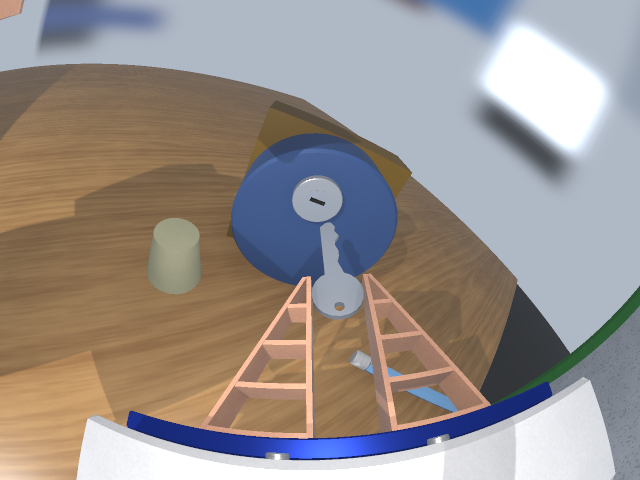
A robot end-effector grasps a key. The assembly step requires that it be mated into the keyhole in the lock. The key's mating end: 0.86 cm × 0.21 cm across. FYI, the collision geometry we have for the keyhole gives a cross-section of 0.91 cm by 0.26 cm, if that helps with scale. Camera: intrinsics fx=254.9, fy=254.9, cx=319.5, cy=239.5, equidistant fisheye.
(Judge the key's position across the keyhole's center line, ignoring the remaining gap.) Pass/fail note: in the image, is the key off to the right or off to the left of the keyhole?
Off to the right
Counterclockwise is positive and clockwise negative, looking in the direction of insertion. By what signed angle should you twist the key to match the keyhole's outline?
-27°
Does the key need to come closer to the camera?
Yes.
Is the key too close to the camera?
No.
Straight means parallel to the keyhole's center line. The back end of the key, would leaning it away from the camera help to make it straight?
No
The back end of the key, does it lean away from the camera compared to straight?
Yes
